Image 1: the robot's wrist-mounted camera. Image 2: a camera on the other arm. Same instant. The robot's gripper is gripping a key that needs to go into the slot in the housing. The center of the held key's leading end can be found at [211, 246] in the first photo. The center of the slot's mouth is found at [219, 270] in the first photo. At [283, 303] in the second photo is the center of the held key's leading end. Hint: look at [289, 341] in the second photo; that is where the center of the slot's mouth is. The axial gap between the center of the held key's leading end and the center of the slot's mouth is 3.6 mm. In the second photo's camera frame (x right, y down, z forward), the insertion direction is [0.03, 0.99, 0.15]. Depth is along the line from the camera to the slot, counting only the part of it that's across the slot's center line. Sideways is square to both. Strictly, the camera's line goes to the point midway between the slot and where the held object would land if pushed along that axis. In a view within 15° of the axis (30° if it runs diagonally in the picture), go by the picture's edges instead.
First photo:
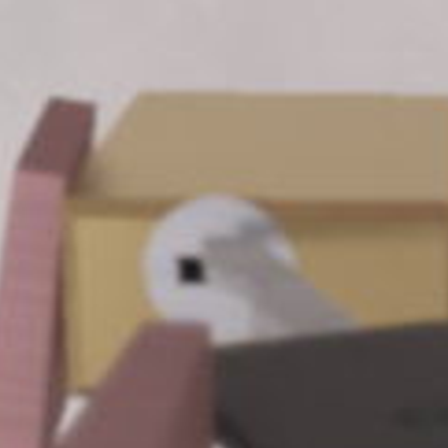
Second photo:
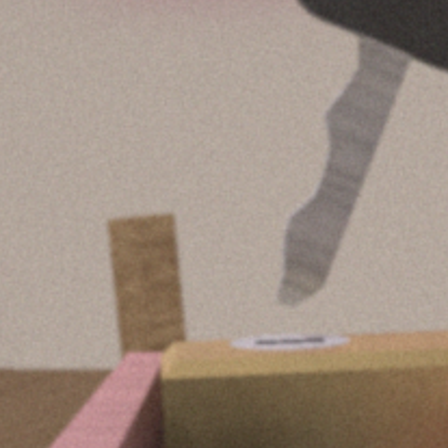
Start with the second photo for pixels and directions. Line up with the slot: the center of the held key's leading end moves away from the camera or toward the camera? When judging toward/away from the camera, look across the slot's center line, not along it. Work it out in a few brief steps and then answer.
The second photo: tip at [283, 303], slot at [289, 341]
The first photo: tip at [211, 246], slot at [219, 270]
Let g be the gap along the axis, d the offset away from the second photo's camera, and s the offset to the right in the second photo
s ≈ -0.5 mm
In the second photo it looks 4.0 mm out along the axis: 0.99 g + 0.12 d = 4.0
In the first photo it looks -1.5 mm out along the axis: 0.29 g - 0.92 d - 0.28 s = -1.5
Solving: g = 3.7 mm, d = 2.9 mm
Answer: toward

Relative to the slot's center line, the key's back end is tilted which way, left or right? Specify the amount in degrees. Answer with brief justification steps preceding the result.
Tip at [283, 303]
30 mm back along its center line: [389, 26]
If it were straight, that would be at [273, 4]
The difference has a component of 115.1 px right
At about 9.95 px/mm, that's 115.1 / 9.95 = 11.6 mm
Its back end leans asin(11.6 / 30) = 23° that way, so its tip points left
Answer: right, 23°

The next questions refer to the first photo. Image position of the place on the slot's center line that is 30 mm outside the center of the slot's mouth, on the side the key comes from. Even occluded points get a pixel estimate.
[173, 386]

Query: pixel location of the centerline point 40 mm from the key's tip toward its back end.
[391, 405]

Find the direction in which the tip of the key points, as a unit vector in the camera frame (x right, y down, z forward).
[-0.41, -0.30, 0.86]

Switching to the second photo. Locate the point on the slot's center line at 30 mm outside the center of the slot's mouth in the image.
[279, 38]

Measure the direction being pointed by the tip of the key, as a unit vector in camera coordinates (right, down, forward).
[-0.36, 0.93, 0.10]

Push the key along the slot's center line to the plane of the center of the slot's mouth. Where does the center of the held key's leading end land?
[285, 338]

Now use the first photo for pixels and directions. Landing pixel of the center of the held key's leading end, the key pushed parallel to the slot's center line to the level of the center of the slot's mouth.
[216, 234]
